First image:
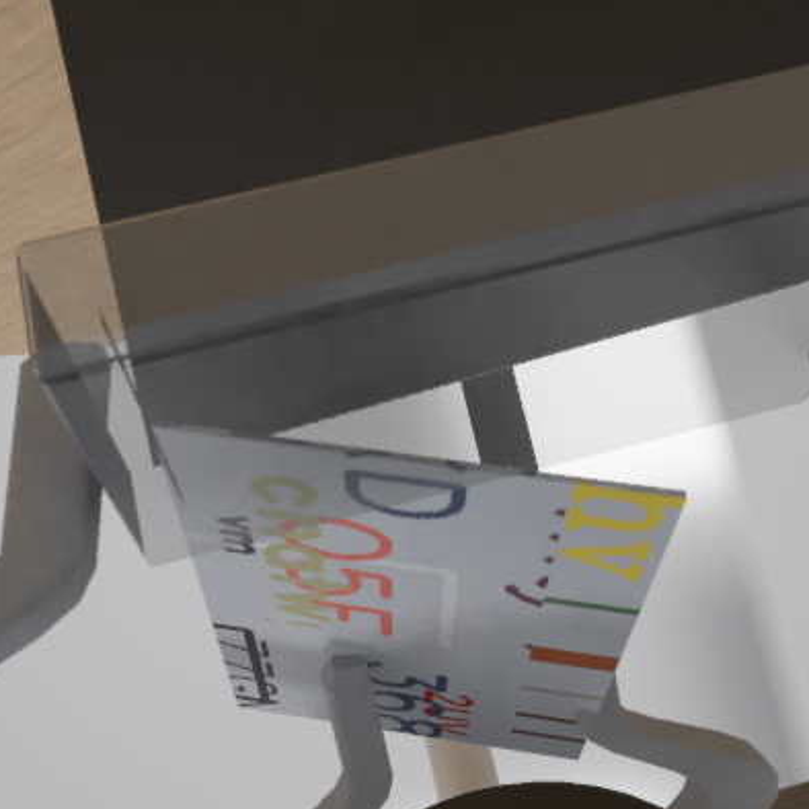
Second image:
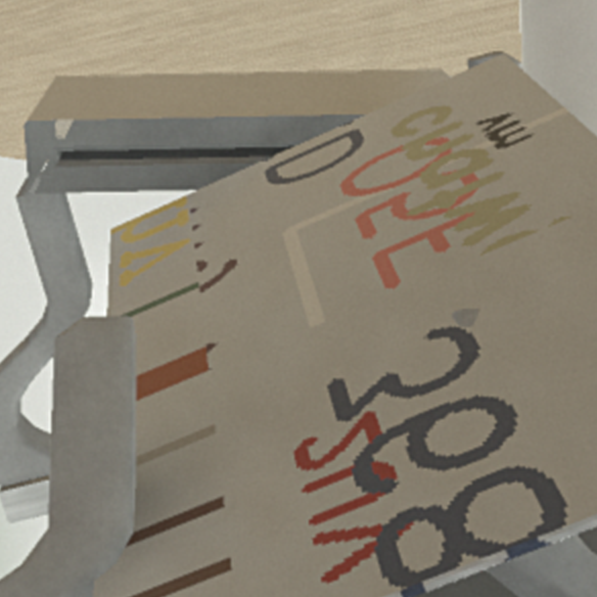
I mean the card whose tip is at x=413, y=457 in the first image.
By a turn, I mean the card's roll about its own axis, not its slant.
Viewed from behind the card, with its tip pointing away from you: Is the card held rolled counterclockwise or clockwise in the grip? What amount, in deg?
23° counterclockwise
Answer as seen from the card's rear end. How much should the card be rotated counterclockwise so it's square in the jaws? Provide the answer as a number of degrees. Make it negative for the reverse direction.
-23
